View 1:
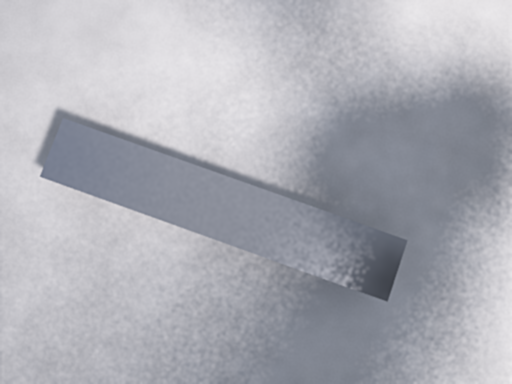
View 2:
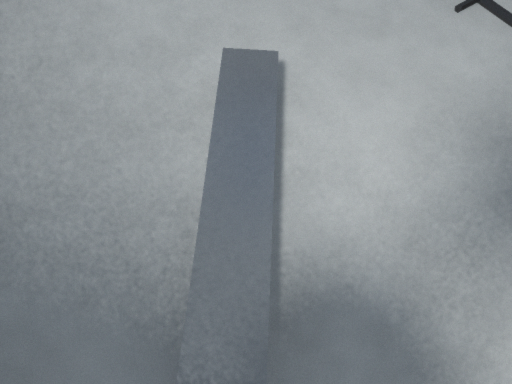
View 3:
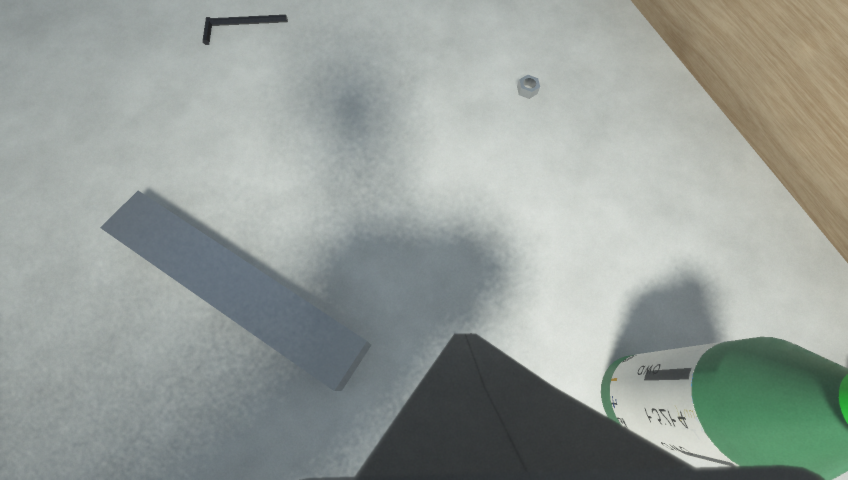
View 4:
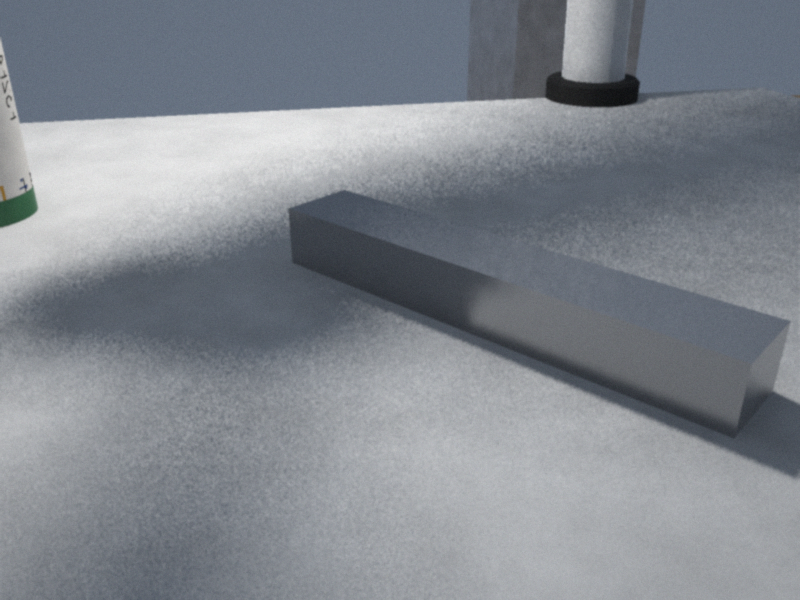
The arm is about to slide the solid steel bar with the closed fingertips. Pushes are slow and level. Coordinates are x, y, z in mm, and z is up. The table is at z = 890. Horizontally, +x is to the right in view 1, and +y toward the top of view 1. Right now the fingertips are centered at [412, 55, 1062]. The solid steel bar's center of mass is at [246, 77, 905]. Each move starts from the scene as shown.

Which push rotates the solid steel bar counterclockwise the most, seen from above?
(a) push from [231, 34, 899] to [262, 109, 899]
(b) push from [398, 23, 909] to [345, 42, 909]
(a)

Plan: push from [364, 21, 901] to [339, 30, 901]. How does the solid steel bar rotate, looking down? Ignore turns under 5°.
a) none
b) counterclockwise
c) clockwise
a

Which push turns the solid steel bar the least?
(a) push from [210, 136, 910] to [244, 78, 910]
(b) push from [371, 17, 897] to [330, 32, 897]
(b)

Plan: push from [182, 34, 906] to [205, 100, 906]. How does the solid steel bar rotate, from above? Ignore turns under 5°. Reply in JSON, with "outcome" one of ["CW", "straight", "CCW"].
{"outcome": "CW"}

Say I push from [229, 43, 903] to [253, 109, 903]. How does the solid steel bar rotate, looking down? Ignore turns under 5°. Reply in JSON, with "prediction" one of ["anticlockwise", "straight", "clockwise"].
{"prediction": "clockwise"}

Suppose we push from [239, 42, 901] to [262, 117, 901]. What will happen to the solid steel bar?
It slides, and turns counterclockwise by about 30° (seen from above).

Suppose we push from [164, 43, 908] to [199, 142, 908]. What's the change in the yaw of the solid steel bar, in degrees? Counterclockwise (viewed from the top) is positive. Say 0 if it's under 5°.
-29
